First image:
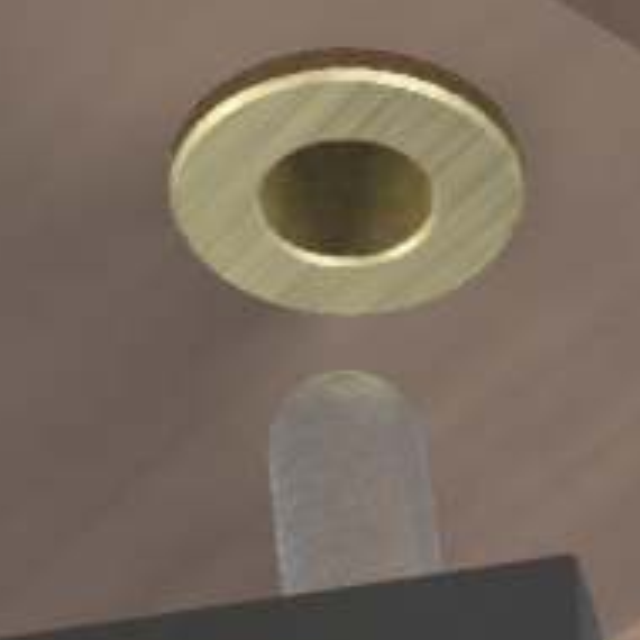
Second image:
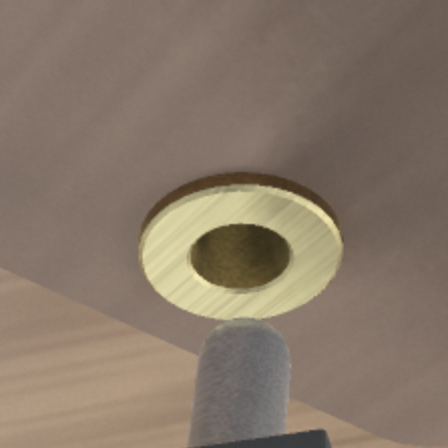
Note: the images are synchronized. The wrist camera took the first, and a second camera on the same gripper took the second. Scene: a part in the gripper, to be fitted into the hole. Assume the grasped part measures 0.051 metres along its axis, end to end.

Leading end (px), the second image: (248, 327)
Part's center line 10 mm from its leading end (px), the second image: (237, 424)
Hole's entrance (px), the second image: (240, 259)
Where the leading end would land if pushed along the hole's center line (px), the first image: (338, 241)
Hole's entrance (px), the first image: (346, 205)
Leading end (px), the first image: (337, 389)
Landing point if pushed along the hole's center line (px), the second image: (246, 239)

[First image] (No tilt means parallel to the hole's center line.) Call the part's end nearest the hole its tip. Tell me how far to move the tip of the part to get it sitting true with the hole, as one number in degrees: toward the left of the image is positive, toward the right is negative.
-6°

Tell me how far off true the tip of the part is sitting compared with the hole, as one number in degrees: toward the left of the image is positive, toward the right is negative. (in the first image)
6°
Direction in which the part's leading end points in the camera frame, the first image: [-0.11, -0.84, 0.53]
